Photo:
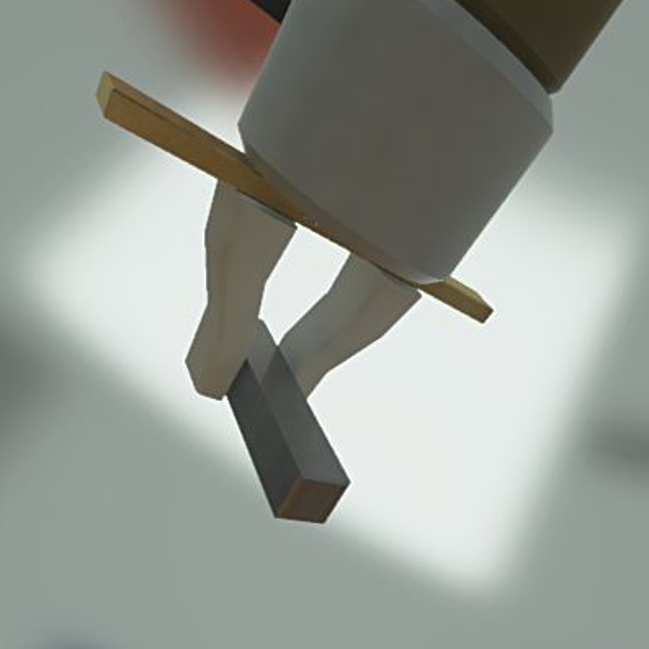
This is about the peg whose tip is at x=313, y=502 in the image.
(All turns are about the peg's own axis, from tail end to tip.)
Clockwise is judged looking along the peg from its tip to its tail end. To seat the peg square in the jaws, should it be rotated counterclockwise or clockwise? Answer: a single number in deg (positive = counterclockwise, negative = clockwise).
-5
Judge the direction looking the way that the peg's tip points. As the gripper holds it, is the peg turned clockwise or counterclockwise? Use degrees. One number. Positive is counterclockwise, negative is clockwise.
-5
